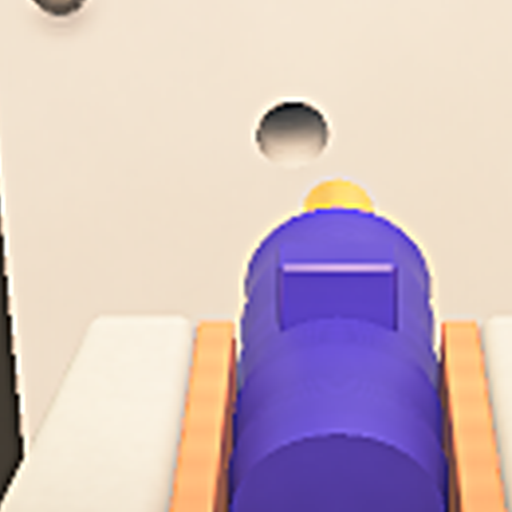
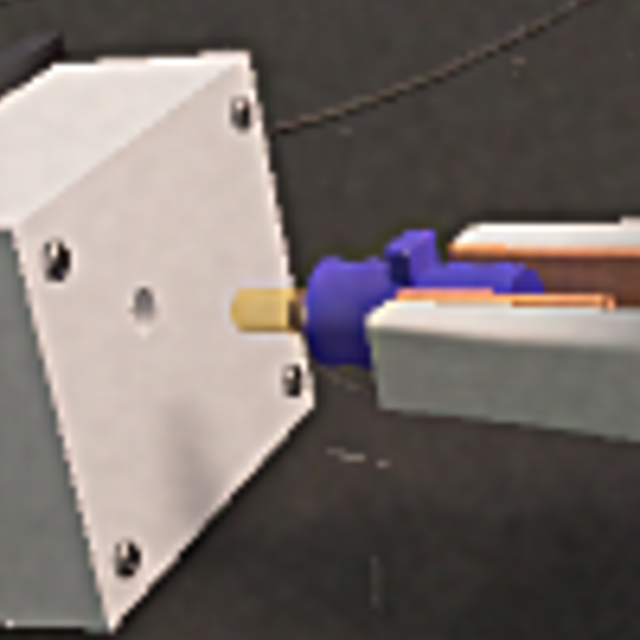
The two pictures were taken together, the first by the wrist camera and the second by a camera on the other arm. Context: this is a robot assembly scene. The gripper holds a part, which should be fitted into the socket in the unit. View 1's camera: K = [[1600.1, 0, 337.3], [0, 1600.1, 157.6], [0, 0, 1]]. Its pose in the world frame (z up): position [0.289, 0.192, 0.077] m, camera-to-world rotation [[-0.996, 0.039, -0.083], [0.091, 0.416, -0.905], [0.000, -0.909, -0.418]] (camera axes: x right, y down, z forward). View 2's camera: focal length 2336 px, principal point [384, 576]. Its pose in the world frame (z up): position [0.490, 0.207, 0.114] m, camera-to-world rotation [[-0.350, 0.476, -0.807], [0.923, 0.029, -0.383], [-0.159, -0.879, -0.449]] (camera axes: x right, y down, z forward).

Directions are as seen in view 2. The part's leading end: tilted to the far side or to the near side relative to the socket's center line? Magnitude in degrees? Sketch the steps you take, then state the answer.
If it were straight, the part would be seen about 64° from end-on
It's seen about 59° from end-on
Its tail end leans 64 - 59 = 5° to the near side, so its leading end points to the far side
=> Far side, 5 degrees
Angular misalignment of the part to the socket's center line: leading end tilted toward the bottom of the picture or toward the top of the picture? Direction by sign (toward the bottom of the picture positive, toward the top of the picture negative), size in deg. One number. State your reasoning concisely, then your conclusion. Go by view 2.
Leading end at [242, 310]
10 mm back along its center line: [324, 313]
If it were straight, that would be at [327, 308]
The difference has a component of 4.2 px toward the bottom of the picture
At about 9.56 px/mm, that's 4.2 / 9.56 = 0.4 mm
Its tail end leans asin(0.4 / 10) = 2° that way, so its leading end points toward the top of the picture
=> -2
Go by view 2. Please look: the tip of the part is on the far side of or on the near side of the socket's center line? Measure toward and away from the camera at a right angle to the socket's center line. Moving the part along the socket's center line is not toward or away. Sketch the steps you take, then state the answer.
View 2: leading end at [242, 310], socket at [144, 311]
View 1: leading end at [337, 209], socket at [292, 134]
Let g be the gap along the axis, d the offset away from view 2's camera, and s the offset downward in view 2
s ≈ 0.1 mm
In view 2 it looks 10.4 mm out along the axis: 0.88 g + 0.48 d = 10.4
In view 1 it looks 2.2 mm across the axis (right is positive): 0.87 d - 0.5 s = 2.2
Solving: g = 10.4 mm, d = 2.6 mm
=> Far side
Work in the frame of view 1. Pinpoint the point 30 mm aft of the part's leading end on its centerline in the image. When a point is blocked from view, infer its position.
[337, 483]
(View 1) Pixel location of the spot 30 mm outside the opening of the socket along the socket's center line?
[327, 352]
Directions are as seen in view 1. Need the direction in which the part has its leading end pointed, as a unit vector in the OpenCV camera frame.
[0.00, -0.43, 0.90]
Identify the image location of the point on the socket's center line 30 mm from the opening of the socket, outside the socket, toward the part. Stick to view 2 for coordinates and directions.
[402, 307]
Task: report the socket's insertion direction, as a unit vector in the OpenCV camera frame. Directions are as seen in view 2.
[-0.92, -0.03, 0.38]
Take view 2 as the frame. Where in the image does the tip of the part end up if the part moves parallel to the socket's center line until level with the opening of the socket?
[155, 311]
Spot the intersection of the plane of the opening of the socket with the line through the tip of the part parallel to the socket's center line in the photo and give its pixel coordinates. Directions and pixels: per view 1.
[324, 146]
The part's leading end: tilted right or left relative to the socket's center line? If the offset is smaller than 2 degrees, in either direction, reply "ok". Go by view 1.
Right
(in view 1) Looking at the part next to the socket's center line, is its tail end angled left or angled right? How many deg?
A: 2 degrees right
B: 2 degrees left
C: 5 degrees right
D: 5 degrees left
D
